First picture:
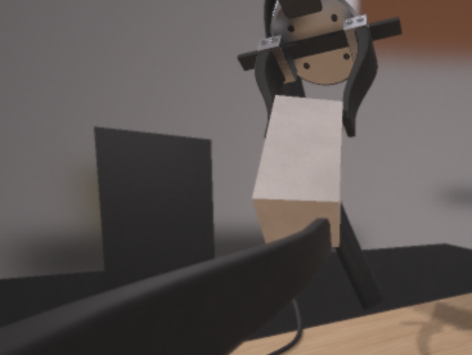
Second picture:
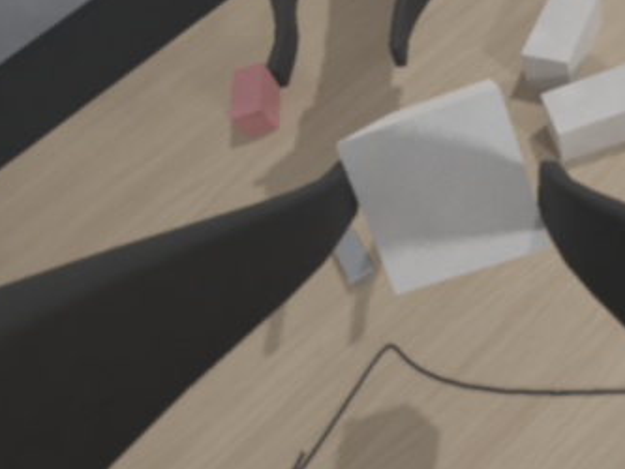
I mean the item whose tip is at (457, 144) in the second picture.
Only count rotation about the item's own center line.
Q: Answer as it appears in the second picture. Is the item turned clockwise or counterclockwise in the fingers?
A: counterclockwise

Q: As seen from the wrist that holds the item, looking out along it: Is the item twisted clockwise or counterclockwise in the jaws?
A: counterclockwise
